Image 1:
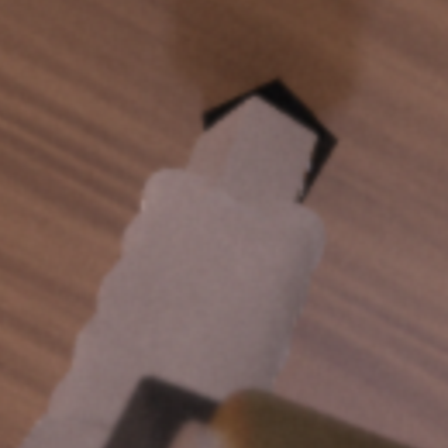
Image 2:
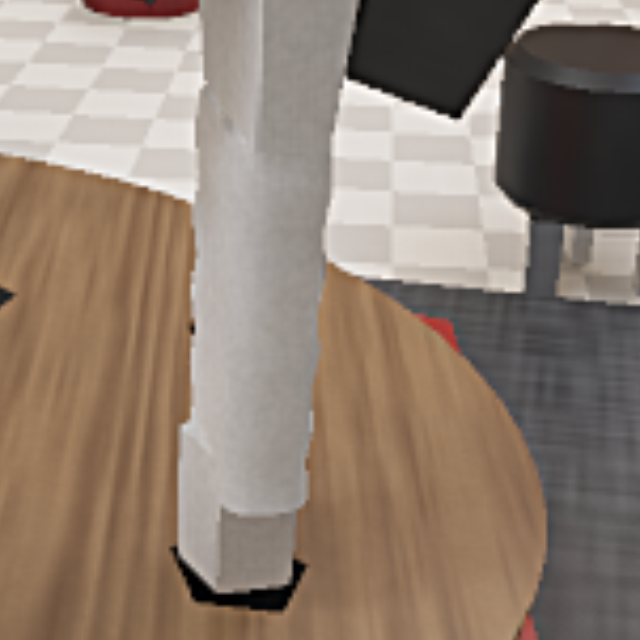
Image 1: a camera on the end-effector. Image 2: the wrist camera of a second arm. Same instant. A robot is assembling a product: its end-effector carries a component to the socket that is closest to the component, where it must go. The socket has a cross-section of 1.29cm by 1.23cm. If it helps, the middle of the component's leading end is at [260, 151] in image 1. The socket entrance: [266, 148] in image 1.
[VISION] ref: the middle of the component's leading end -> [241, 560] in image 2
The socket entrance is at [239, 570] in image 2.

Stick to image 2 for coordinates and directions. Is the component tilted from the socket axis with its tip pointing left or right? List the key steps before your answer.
Tip at [241, 560]
30 mm back along its center line: [256, 259]
If it were straight, that would be at [304, 267]
The difference has a component of 48.6 px left
At about 12.76 px/mm, that's 48.6 / 12.76 = 3.8 mm
Its back end leans asin(3.8 / 30) = 7° that way, so its tip points right
=> right
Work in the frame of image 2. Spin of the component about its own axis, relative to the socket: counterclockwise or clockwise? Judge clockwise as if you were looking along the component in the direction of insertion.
counterclockwise
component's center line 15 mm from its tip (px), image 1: [221, 252]
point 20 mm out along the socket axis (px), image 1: [227, 264]
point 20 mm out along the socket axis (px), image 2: [279, 386]
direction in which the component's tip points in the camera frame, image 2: [-0.15, 0.81, 0.56]
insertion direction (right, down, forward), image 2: [-0.27, 0.80, 0.54]
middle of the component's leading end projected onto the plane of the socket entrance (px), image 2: [239, 567]
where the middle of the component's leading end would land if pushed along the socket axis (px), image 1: [262, 146]
